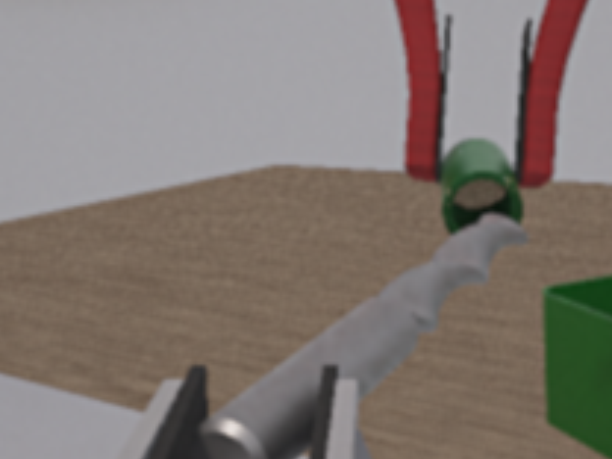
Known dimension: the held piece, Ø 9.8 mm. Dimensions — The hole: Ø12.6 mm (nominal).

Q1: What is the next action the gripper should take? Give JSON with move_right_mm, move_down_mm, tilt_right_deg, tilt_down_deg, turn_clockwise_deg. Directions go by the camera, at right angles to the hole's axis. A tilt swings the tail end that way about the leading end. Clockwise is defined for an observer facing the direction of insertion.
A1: {"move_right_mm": -3.0, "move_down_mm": 2.2, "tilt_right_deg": 21, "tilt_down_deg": -1, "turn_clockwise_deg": 0}
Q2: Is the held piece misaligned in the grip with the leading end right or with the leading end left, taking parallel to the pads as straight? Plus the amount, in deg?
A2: 23° right
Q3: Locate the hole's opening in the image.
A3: [482, 211]
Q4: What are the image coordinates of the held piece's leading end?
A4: [505, 229]
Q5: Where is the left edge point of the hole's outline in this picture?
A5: [451, 210]
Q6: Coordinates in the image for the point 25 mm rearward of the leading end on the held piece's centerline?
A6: [459, 267]
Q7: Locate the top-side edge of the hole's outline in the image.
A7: [483, 180]
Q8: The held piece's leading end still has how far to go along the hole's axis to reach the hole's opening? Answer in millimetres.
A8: Hard to tell from nearly end-on: roughly 7 to 31 mm. A side view would settle it.
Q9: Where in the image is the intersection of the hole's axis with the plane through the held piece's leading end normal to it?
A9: [488, 241]
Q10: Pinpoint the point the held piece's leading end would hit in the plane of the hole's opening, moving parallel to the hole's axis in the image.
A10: [497, 200]
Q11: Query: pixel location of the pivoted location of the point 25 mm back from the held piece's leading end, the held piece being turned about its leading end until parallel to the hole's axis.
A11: [514, 268]
